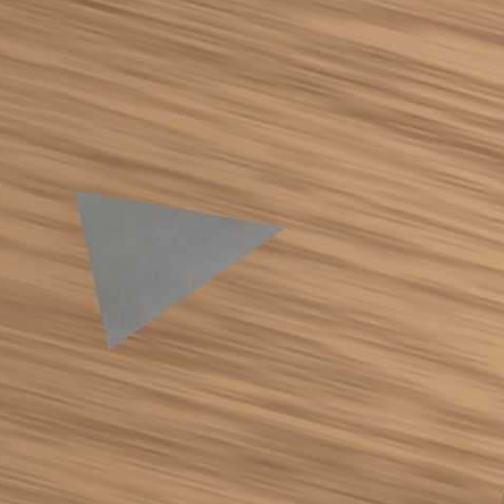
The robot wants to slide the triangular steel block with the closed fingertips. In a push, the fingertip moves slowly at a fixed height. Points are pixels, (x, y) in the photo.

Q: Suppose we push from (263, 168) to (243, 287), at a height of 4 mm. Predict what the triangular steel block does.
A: It slides, and turns clockwise by about 50° (seen from above).

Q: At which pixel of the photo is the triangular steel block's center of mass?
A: (158, 256)
